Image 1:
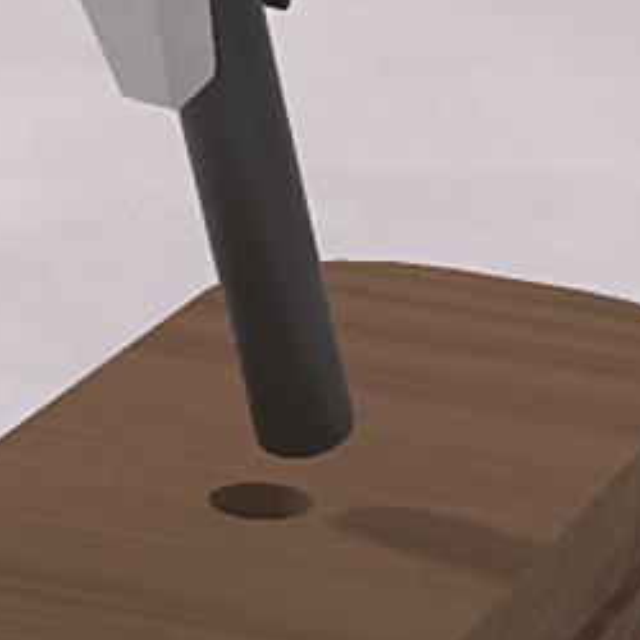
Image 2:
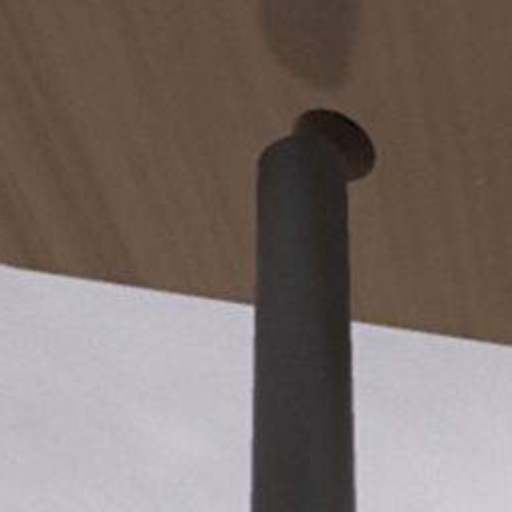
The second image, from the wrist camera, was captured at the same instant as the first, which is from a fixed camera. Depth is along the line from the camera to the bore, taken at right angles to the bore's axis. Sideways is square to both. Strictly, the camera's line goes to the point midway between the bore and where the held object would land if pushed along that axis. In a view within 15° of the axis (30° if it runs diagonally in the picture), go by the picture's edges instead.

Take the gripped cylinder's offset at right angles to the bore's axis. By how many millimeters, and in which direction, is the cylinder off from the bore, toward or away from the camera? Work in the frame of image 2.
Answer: 3.6 mm toward the camera

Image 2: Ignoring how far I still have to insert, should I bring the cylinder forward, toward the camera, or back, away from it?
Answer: I should bring it back.

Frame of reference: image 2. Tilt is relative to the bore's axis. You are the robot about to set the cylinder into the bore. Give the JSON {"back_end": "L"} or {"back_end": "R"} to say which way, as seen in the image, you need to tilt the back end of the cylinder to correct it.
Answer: {"back_end": "L"}

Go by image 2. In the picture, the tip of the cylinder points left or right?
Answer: left

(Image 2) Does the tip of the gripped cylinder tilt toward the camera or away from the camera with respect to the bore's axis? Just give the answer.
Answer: Away

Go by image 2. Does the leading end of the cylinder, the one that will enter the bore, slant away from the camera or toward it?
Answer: away
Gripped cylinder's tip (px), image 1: [305, 426]
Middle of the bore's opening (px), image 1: [261, 501]
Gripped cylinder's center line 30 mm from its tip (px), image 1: [237, 131]
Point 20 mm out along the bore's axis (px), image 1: [272, 272]
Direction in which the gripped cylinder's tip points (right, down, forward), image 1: [0.09, 0.77, 0.64]
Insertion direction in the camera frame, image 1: [-0.10, 0.94, 0.33]
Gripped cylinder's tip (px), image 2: [302, 169]
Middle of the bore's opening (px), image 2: [333, 146]
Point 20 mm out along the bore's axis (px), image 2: [248, 296]
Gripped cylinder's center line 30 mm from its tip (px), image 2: [303, 446]
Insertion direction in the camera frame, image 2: [0.39, -0.80, 0.45]
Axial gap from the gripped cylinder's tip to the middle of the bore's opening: 7.6 mm
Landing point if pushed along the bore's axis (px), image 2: [333, 114]
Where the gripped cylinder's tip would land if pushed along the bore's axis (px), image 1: [300, 512]

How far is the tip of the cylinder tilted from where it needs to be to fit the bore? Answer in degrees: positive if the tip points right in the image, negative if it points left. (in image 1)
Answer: +13°
